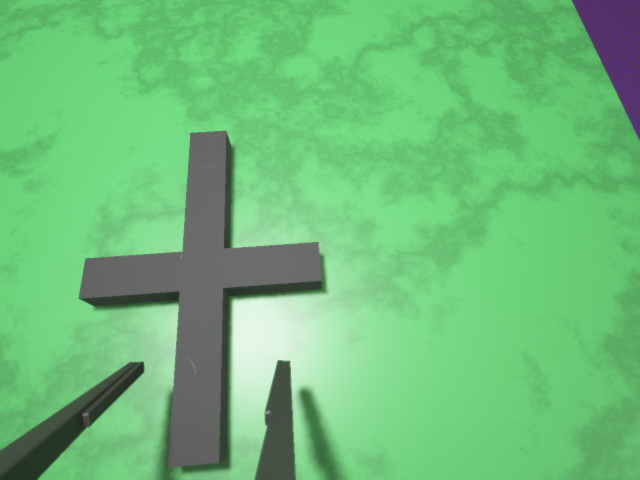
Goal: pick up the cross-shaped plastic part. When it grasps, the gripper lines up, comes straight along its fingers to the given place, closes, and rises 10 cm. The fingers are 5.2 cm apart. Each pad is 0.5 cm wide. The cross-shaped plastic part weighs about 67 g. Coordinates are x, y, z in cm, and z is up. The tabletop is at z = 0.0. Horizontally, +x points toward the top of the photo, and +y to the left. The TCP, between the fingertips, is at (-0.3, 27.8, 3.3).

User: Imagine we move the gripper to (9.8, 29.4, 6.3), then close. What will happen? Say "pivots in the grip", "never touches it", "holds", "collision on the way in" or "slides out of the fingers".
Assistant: never touches it
